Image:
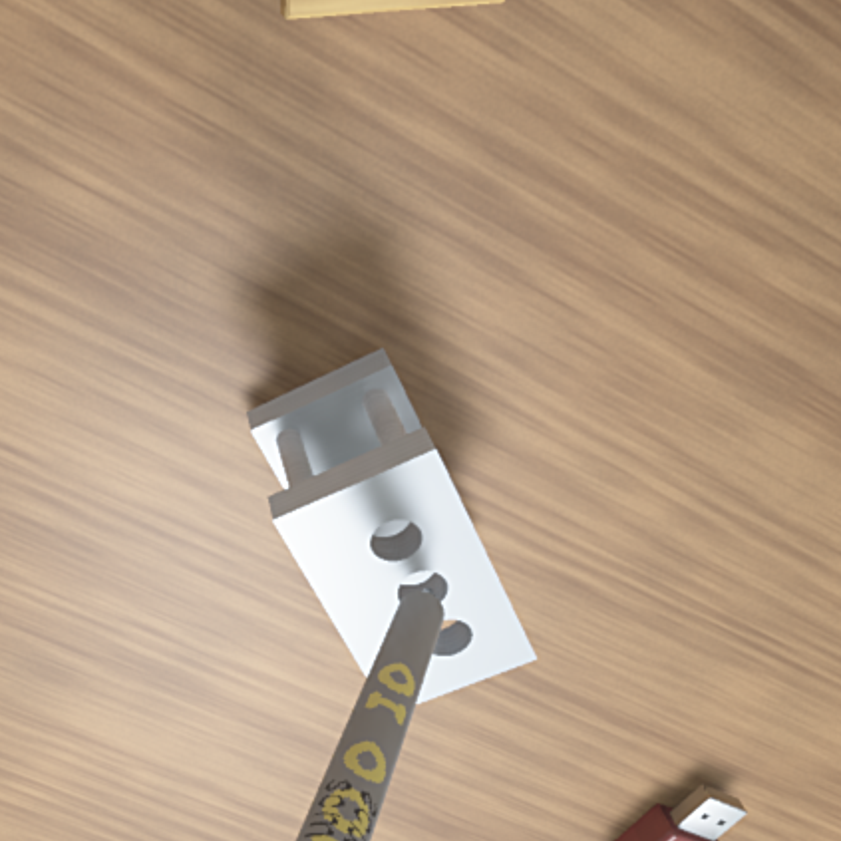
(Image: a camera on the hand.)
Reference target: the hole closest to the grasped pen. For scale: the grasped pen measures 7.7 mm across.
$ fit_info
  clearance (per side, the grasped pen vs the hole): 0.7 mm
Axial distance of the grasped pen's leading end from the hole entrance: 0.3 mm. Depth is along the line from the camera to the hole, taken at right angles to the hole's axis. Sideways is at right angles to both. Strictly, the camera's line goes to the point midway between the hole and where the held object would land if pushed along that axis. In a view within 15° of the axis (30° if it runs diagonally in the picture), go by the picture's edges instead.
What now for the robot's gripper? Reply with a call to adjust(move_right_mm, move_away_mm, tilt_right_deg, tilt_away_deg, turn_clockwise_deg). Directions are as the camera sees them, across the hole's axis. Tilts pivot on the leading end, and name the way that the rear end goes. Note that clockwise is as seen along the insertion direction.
adjust(-1.2, 0.0, 16, 24, 0)
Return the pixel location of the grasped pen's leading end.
[429, 589]
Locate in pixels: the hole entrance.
[422, 590]
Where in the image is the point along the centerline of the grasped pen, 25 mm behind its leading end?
[406, 651]
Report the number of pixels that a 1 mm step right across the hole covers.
5.8
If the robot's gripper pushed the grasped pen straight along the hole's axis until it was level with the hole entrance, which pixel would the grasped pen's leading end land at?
[429, 588]
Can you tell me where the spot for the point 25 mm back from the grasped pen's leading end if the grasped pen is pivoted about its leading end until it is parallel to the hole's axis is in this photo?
[473, 692]
